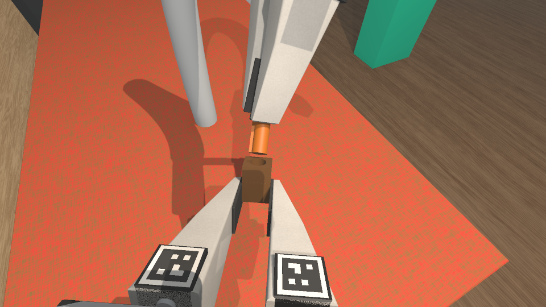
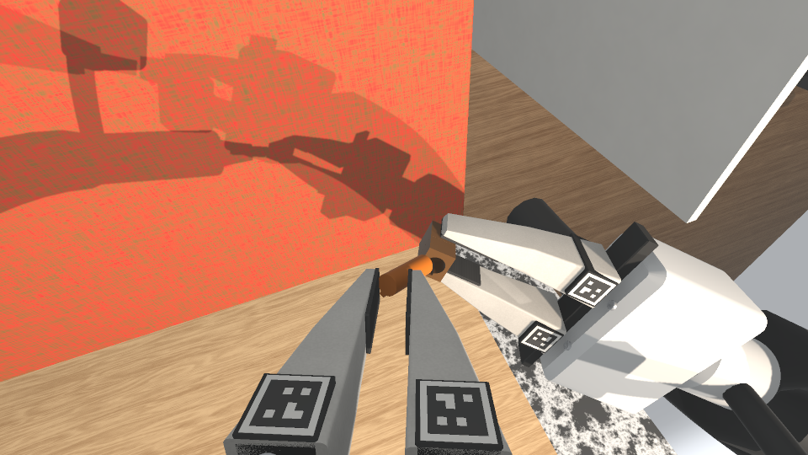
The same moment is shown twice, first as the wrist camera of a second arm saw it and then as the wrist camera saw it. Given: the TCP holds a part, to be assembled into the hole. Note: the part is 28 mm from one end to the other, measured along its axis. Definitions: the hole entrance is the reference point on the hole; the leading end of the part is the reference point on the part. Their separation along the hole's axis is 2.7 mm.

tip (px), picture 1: [259, 153]
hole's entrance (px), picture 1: [258, 161]
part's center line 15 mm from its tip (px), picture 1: [262, 129]
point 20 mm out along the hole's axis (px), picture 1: [259, 129]
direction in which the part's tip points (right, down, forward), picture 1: [-0.11, 0.98, -0.14]
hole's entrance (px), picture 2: [435, 265]
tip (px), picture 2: [423, 264]
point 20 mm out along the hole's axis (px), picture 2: [433, 294]
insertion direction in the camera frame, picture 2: [0.12, -0.54, 0.83]
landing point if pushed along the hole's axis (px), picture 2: [424, 260]
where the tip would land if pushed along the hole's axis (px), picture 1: [259, 157]
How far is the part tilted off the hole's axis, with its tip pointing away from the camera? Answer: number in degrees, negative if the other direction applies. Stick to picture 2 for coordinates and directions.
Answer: 15
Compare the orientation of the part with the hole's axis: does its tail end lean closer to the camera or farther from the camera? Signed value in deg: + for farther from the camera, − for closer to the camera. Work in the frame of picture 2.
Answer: -15
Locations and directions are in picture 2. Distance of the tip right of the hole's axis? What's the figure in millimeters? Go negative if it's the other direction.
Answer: -5.3
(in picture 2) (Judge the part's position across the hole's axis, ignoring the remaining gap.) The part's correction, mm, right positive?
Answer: 5.3 mm
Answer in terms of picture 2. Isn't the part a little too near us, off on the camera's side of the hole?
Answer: Yes
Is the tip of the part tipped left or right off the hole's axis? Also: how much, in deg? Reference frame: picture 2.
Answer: right, 29°
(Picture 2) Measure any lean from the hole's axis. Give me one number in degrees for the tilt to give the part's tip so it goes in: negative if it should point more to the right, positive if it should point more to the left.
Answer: +29°
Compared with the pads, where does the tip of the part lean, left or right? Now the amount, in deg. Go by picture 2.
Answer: right, 33°
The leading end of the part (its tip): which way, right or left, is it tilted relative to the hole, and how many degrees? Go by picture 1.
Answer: Left, 4°
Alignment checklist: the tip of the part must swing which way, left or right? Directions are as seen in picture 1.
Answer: right
